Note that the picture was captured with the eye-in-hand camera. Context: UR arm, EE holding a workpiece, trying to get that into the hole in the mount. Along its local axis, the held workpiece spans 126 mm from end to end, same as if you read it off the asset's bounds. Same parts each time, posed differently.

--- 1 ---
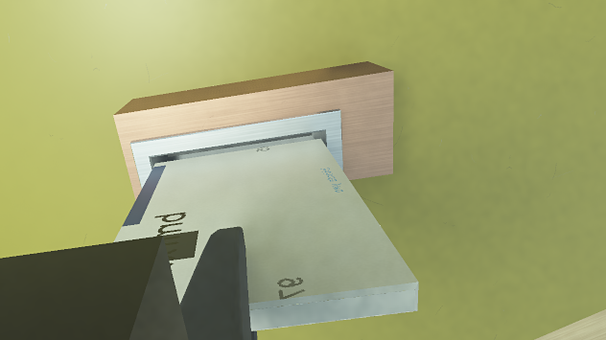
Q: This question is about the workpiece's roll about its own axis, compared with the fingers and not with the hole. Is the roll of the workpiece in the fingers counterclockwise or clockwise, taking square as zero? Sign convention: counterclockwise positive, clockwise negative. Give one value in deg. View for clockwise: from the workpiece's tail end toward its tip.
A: 0

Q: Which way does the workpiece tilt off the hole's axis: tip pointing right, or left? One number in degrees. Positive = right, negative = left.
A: 0

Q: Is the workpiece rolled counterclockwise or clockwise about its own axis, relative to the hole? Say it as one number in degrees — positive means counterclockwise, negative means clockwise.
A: 0

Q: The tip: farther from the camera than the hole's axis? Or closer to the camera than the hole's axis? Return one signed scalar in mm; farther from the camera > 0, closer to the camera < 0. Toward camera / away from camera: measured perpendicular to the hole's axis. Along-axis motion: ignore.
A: 0.0

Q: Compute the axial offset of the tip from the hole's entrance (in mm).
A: 1.6 mm

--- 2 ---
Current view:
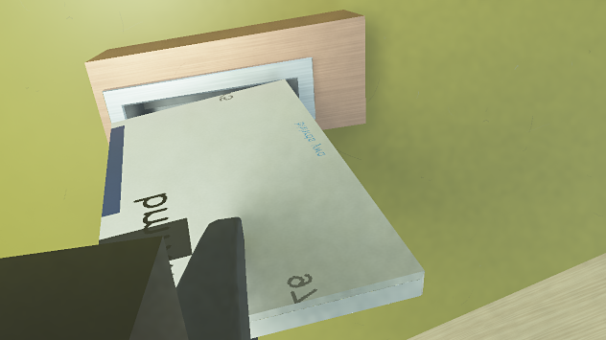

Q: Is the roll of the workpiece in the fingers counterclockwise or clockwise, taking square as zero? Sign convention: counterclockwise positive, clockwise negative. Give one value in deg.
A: 4

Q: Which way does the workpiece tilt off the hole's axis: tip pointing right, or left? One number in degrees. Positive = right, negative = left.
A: -9

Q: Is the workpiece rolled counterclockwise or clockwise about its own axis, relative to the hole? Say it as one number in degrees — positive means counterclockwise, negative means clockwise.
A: 3

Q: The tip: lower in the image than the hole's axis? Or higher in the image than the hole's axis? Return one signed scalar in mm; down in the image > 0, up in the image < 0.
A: -2.6

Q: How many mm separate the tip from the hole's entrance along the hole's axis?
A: Hard to tell from nearly end-on: about 9 to 32 mm. A look from the side would settle it.

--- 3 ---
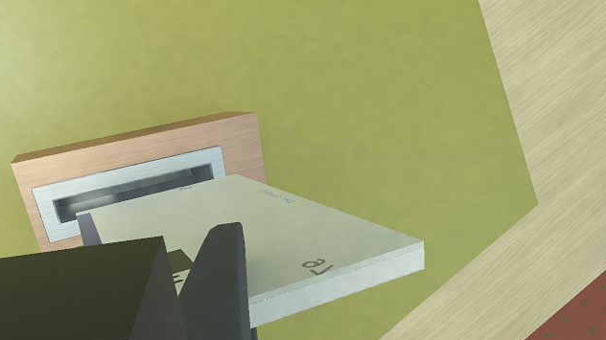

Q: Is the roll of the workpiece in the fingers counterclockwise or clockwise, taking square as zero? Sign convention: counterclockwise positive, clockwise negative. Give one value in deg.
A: -1

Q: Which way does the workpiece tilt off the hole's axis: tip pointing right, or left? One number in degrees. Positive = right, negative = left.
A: 0

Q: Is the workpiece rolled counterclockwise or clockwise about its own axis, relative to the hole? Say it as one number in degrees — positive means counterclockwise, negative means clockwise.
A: 0

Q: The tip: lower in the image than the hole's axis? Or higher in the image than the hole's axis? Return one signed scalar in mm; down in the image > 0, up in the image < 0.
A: -0.7

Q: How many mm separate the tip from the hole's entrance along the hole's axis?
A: Hard to tell from nearly end-on: about 17 to 42 mm. A look from the side would settle it.

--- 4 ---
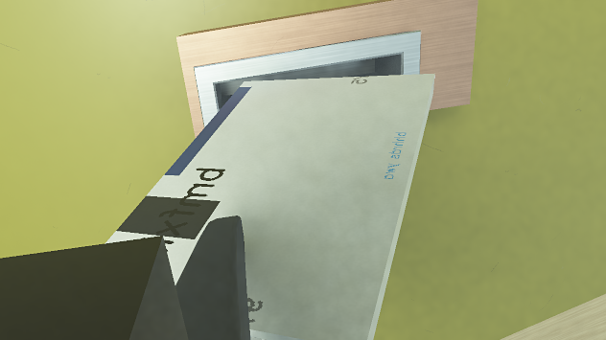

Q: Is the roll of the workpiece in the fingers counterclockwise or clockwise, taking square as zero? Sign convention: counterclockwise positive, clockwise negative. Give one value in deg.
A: -3

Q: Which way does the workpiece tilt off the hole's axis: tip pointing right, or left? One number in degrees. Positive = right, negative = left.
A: 22

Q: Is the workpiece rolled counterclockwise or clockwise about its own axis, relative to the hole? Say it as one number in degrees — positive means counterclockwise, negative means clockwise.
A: 0

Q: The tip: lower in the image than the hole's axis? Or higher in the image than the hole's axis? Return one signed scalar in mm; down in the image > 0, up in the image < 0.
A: -1.2

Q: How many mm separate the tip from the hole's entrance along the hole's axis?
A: Hard to tell from nearly end-on: about 9 to 31 mm. A look from the side would settle it.
